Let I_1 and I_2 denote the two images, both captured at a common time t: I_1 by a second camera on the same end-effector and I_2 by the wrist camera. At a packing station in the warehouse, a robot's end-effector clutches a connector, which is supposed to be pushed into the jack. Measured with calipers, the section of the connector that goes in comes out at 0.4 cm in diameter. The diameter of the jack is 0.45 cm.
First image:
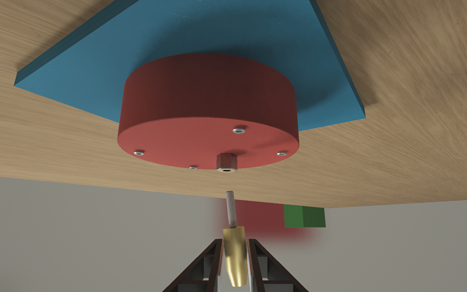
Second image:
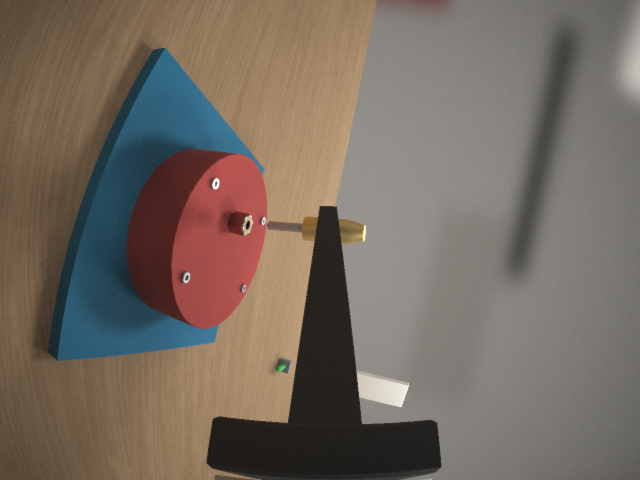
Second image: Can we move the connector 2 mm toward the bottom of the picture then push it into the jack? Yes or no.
No. Tilt the connector's rear end 7 degrees toward the bottom of the picture, pivoting on its tip. Then make that move, and push it straight in.
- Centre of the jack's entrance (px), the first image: (226, 170)
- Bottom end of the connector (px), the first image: (229, 191)
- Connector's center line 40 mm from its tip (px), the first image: (238, 275)
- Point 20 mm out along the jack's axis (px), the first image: (226, 210)
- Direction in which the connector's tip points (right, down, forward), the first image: [-0.11, -0.97, 0.21]
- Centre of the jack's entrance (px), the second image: (247, 225)
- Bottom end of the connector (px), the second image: (268, 225)
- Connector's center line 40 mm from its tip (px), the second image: (355, 232)
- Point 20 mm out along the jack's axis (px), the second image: (286, 234)
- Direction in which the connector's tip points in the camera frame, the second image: [-0.96, -0.09, 0.25]
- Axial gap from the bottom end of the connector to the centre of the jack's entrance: 10 mm
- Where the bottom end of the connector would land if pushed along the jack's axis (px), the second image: (248, 220)
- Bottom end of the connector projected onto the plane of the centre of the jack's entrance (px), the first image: (229, 171)

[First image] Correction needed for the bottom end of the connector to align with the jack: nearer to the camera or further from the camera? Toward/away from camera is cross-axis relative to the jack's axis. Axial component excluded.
Nearer
